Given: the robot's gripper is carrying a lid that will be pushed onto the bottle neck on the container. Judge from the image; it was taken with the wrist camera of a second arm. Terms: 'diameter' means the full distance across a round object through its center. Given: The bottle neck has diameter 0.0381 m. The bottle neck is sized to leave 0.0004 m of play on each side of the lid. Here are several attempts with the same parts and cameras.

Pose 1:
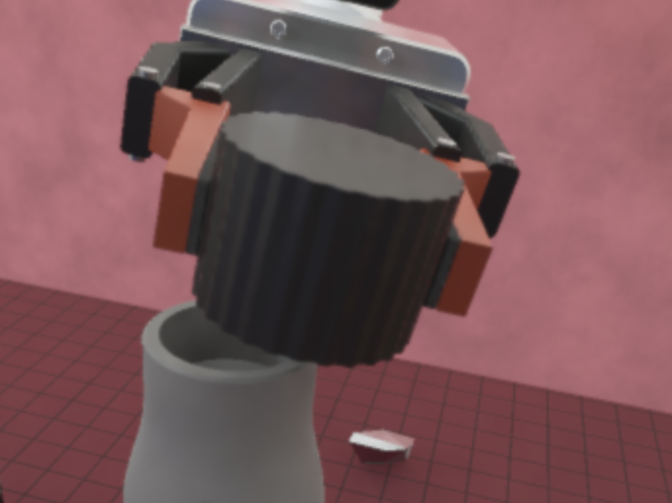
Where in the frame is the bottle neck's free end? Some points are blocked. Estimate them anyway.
[231, 334]

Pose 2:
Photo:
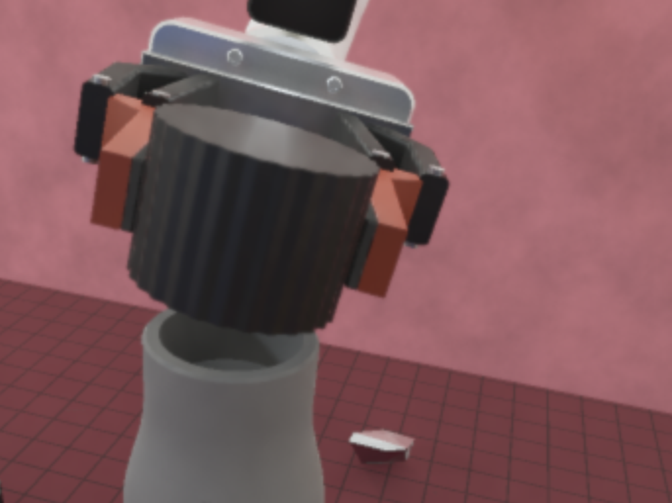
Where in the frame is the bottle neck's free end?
[231, 334]

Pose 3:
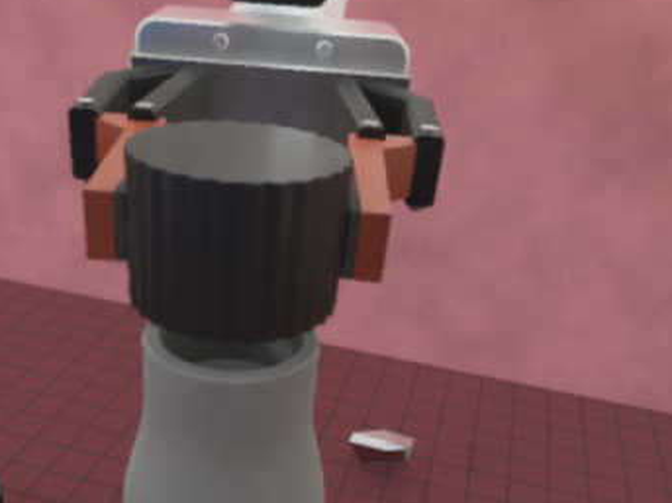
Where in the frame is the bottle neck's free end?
[231, 334]

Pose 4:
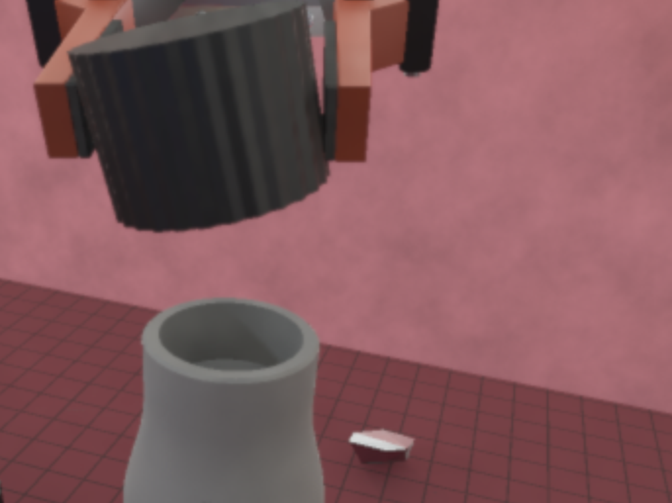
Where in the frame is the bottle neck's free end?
[231, 334]

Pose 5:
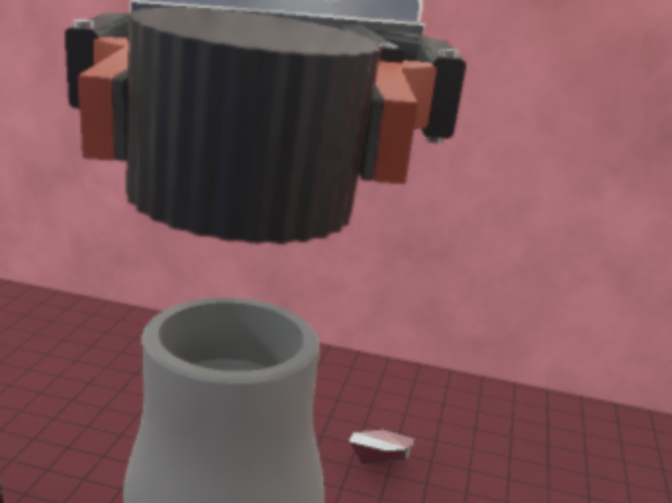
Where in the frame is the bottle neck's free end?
[231, 334]

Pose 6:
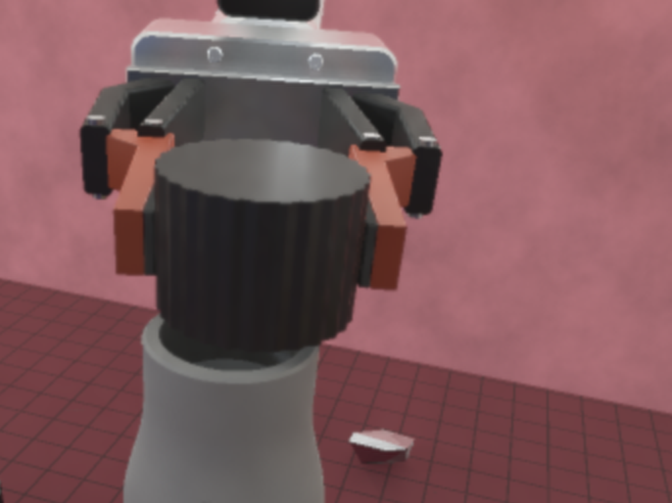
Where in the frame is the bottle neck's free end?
[231, 334]

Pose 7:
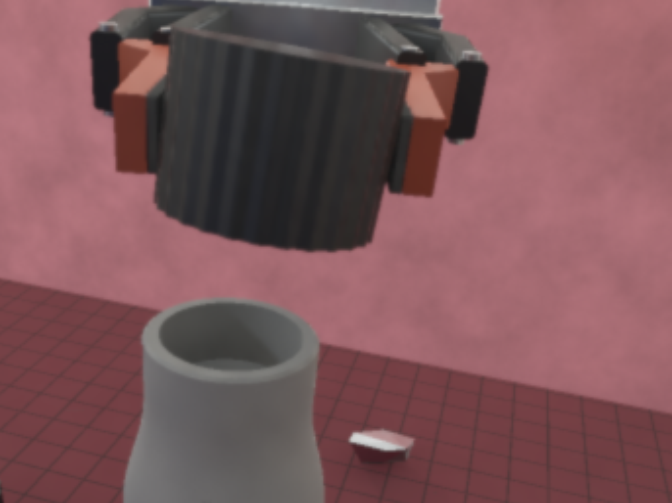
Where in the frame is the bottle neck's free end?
[231, 334]

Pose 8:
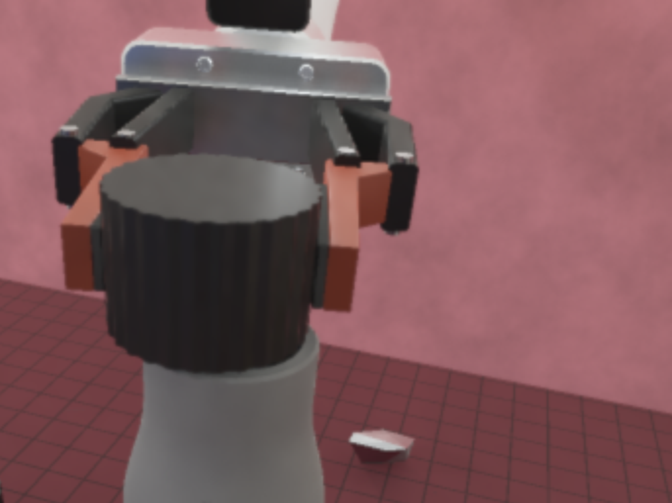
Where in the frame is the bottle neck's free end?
[231, 334]
